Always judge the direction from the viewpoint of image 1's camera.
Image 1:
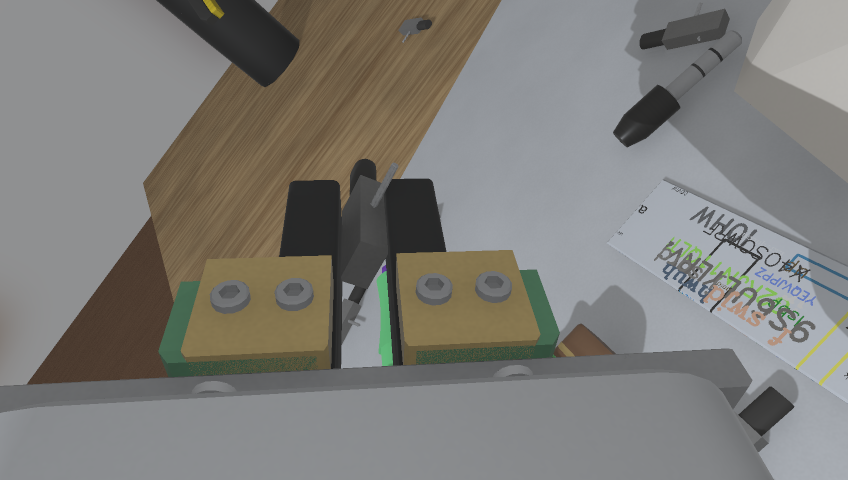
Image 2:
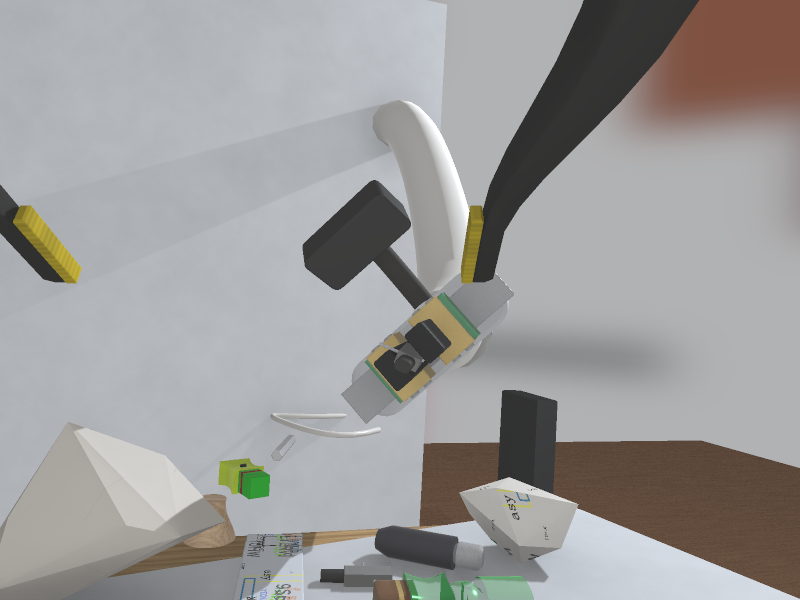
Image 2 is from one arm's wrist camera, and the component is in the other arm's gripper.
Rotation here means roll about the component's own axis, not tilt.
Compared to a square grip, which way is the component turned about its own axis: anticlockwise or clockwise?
Clockwise
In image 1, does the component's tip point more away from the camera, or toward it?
Away
